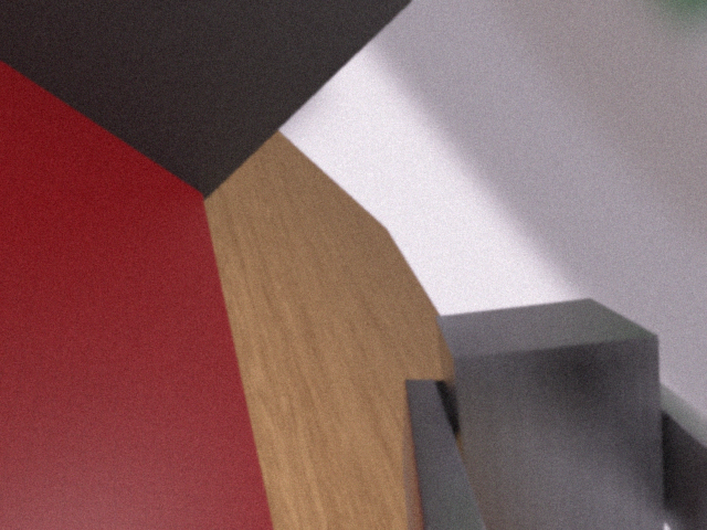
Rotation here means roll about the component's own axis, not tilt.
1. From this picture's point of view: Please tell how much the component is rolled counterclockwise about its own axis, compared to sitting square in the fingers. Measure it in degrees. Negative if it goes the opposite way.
8
